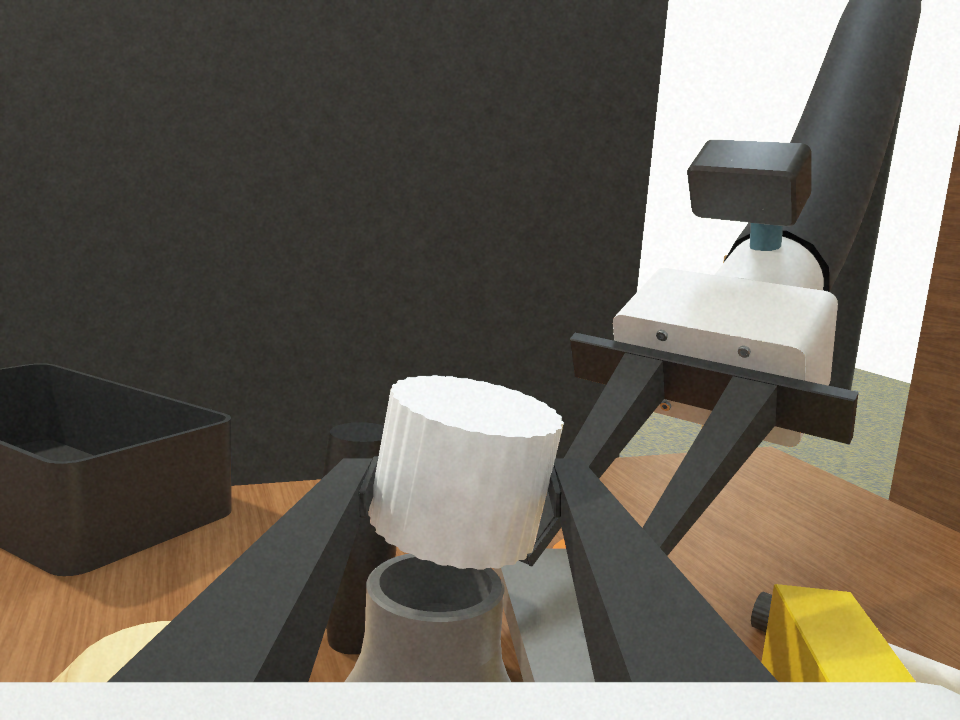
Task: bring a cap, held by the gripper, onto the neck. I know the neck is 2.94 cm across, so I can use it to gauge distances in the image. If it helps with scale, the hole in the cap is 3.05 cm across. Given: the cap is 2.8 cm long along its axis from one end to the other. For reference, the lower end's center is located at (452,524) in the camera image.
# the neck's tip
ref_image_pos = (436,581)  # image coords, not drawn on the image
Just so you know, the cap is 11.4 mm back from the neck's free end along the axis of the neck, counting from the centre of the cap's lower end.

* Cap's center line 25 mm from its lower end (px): (475,416)
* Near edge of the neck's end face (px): (433,617)
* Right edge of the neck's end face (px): (501,585)
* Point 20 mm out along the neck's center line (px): (441,493)
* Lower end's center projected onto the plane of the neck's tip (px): (449,573)
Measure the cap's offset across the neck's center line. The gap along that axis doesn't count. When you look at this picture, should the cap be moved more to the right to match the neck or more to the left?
left
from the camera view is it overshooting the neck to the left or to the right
to the right
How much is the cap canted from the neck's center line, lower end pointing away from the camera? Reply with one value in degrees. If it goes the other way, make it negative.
2
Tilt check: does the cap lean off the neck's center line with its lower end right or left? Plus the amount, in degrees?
Left, 8°
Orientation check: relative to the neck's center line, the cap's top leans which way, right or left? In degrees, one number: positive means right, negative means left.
8
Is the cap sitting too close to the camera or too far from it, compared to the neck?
Too far
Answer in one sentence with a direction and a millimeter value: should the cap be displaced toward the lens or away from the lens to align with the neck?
It should be displaced 4 mm toward the lens.
